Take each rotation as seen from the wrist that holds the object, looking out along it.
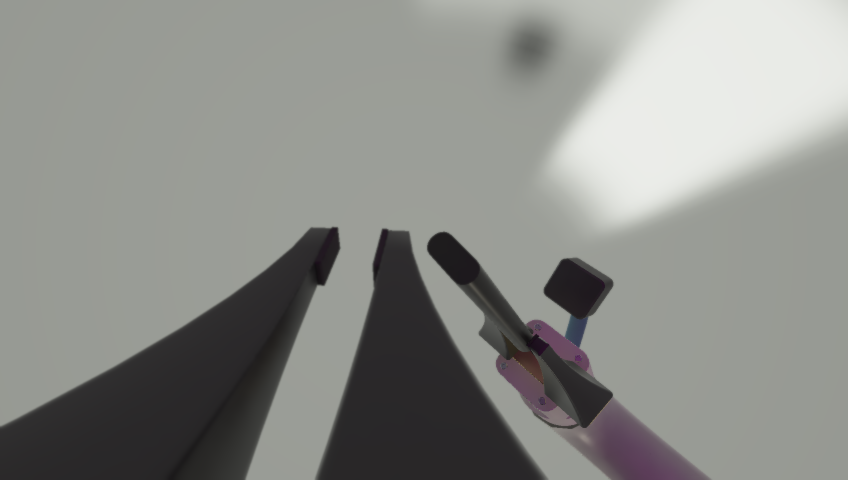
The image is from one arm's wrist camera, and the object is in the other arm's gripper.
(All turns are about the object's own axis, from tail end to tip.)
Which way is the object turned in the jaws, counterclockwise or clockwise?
Counterclockwise

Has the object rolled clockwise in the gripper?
No
